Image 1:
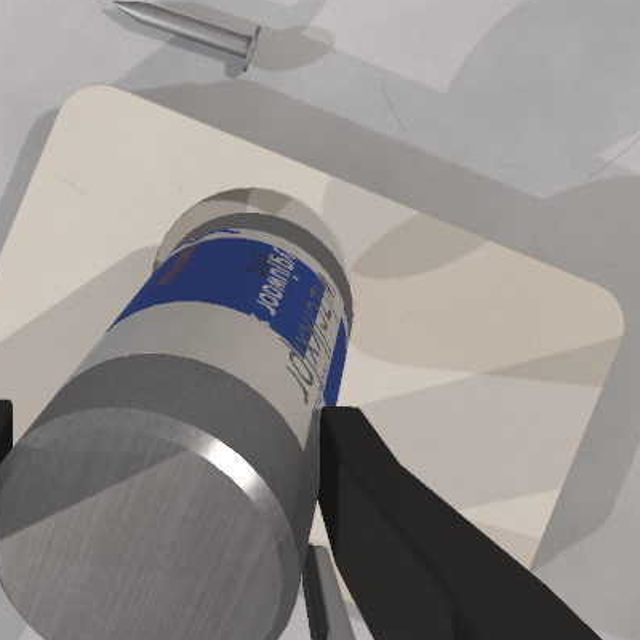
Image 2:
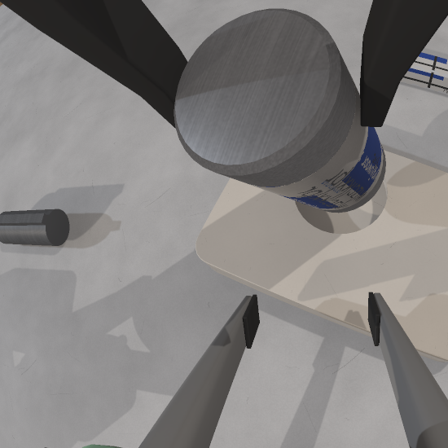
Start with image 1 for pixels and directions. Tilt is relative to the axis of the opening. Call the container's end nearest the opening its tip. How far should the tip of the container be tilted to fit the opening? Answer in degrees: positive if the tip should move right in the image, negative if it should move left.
-13°
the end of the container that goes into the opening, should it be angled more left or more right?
left
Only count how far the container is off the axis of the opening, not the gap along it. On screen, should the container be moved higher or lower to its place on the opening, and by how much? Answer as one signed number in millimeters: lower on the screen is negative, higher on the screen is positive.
+2.7 mm
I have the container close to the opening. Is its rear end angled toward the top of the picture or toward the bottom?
Bottom
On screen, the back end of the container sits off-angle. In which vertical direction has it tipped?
Down
